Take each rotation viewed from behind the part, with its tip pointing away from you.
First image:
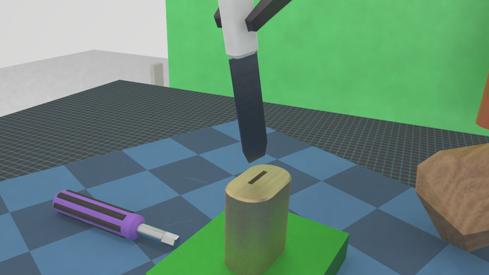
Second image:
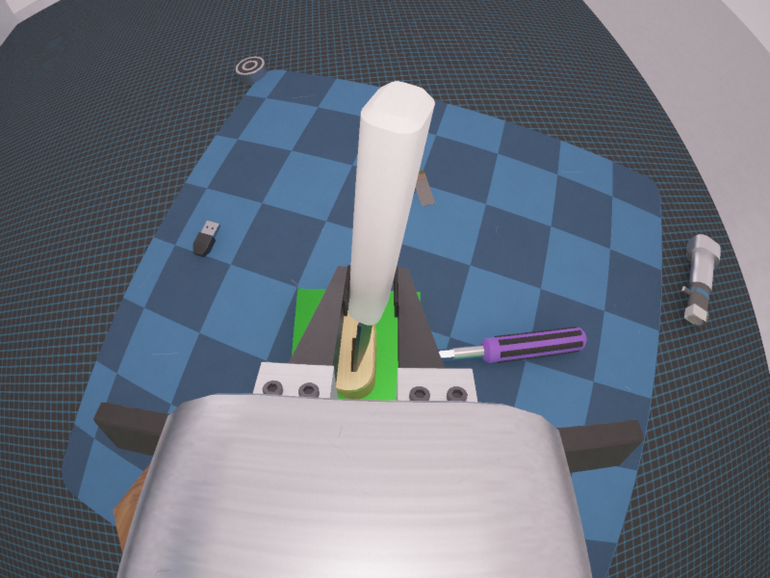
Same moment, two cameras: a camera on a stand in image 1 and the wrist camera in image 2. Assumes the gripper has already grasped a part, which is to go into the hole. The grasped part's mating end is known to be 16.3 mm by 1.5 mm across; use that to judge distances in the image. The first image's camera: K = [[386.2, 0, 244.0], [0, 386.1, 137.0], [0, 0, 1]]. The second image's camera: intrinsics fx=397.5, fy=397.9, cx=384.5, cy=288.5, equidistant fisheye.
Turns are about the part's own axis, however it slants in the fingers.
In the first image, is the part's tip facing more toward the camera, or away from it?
away
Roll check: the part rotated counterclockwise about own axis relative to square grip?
no
